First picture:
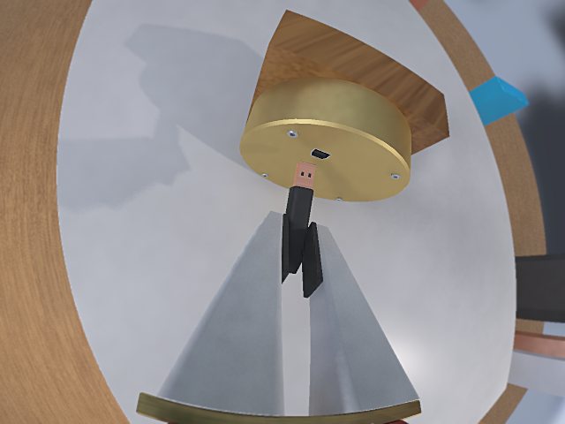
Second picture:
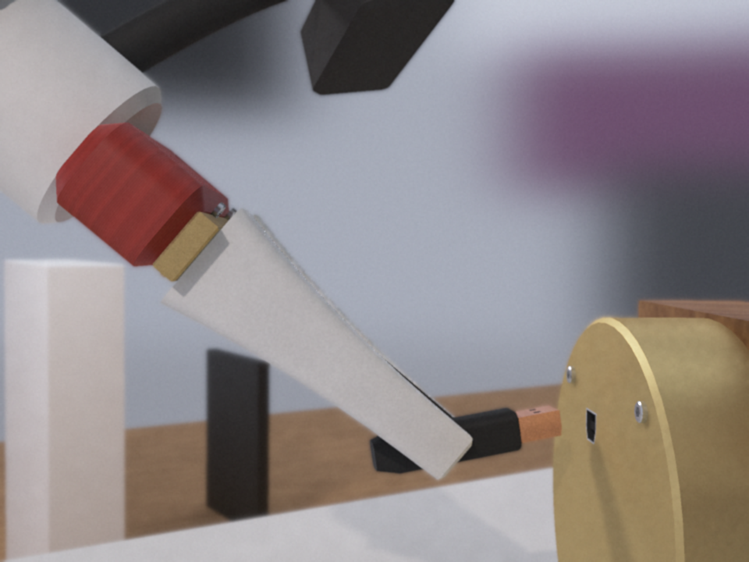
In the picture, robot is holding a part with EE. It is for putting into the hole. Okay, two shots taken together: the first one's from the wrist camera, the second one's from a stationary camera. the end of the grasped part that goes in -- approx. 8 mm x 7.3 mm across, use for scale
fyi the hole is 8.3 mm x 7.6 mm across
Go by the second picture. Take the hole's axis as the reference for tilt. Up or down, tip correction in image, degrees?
Down 10°
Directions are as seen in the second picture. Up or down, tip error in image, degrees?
Up 10°
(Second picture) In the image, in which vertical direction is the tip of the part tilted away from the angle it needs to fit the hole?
Up
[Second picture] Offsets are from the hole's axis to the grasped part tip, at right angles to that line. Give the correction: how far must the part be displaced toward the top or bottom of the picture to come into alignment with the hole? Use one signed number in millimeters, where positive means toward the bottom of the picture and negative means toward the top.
+1.6 mm
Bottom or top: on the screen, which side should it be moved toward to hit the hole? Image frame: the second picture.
bottom
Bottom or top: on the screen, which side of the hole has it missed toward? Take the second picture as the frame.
top
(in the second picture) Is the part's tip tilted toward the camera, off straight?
No.
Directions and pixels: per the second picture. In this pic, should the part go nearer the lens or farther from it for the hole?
Nearer
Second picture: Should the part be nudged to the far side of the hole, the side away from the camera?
No
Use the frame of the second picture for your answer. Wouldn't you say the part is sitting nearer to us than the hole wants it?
No
